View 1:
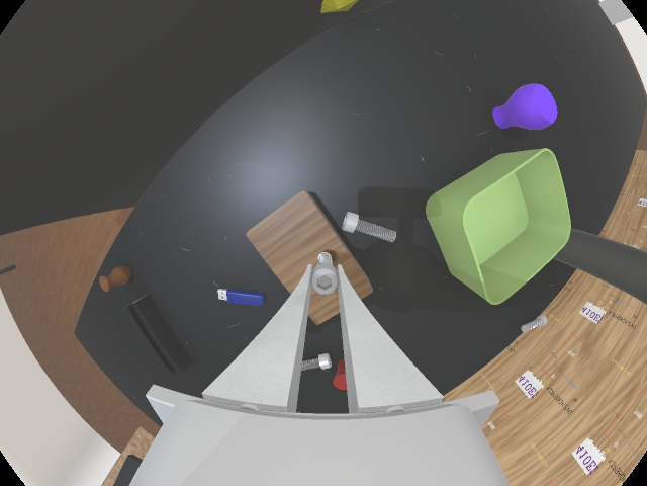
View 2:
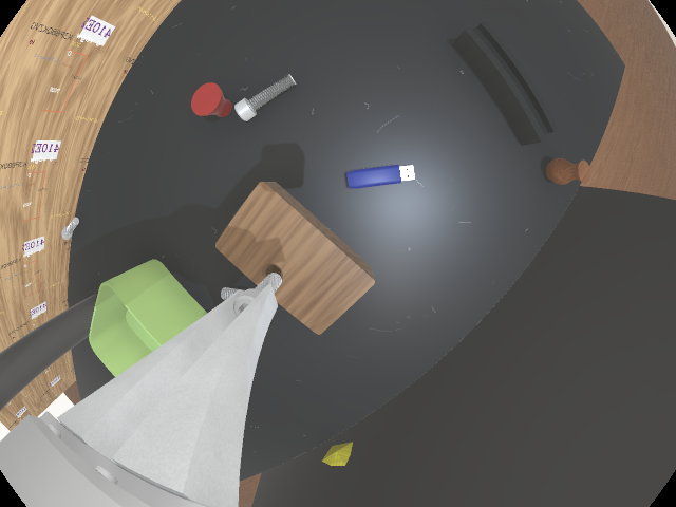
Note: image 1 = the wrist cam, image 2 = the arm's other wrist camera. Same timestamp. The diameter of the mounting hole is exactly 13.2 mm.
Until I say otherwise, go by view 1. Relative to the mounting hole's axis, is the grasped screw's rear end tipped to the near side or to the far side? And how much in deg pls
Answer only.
far side, 1°
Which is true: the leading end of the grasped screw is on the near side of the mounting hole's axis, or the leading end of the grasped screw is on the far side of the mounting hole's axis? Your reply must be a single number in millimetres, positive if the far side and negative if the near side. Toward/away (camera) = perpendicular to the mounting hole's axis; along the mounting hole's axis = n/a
-2.5
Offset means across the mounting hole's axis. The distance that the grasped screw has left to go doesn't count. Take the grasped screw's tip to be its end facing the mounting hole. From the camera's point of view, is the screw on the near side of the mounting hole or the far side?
The near side.
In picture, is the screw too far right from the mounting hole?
No
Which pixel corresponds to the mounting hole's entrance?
(329, 258)
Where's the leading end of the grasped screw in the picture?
(324, 258)
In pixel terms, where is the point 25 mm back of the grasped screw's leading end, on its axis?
(324, 268)
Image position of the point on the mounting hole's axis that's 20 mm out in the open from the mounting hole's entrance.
(329, 265)
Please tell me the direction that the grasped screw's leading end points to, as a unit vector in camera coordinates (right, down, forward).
[0.01, -0.24, 0.97]
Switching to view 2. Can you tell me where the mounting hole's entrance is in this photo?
(272, 273)
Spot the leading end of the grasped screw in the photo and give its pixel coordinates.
(274, 279)
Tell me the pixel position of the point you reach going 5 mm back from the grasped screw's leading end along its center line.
(272, 282)
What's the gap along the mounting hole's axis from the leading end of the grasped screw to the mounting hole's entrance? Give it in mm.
8.2 mm
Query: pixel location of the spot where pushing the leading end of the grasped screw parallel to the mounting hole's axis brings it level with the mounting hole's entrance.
(277, 275)
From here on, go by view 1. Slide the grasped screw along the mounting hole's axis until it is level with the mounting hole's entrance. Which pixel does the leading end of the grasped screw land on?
(324, 255)
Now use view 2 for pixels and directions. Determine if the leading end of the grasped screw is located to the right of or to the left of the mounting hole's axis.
right
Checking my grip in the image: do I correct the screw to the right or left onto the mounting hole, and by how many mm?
Left, 4.1 mm
